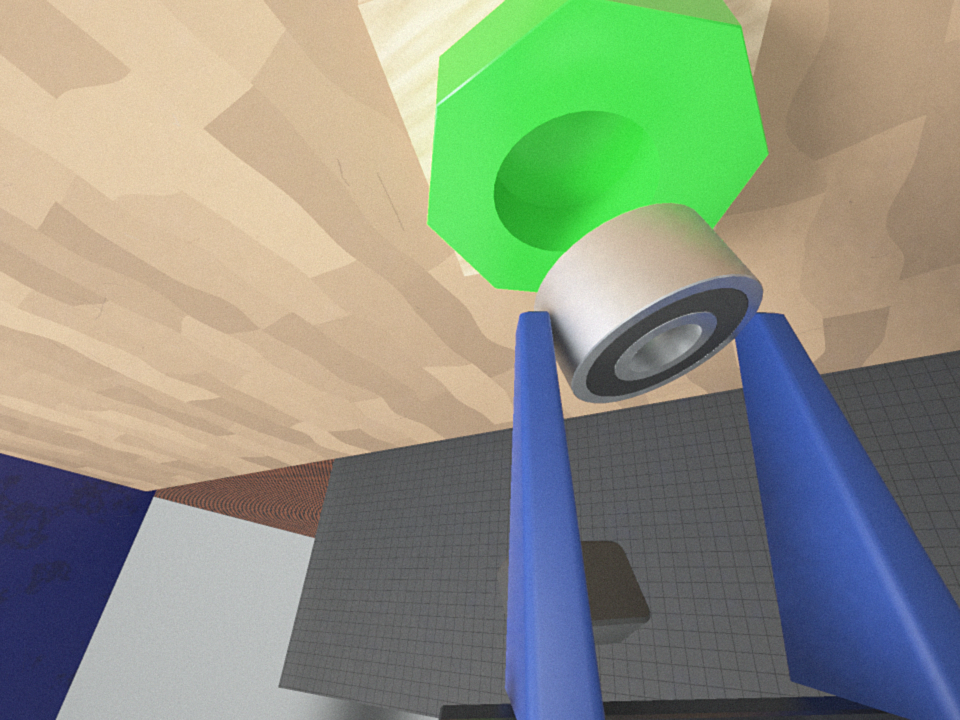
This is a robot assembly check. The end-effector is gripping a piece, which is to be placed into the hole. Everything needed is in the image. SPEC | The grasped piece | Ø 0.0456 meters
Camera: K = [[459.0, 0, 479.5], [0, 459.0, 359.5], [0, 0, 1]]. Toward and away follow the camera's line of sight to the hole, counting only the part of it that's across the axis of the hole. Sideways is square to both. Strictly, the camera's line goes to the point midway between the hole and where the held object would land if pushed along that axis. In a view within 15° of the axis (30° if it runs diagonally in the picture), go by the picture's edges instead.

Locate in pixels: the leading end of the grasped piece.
(618, 280)
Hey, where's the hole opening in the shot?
(574, 191)
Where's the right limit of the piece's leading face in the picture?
(704, 235)
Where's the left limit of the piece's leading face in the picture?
(537, 323)
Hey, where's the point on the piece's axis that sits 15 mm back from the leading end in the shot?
(649, 326)
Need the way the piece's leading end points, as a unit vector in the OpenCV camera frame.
[-0.33, -0.80, 0.51]
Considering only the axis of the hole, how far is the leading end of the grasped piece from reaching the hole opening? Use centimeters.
3.22 cm
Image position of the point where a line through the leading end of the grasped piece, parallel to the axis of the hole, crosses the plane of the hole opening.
(598, 197)
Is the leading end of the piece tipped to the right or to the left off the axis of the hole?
left
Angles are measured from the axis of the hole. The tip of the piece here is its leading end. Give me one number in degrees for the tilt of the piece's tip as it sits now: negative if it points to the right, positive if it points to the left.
+17°
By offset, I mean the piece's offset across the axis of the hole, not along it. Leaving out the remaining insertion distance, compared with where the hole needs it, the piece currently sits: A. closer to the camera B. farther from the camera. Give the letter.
B
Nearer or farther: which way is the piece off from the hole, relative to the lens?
Farther
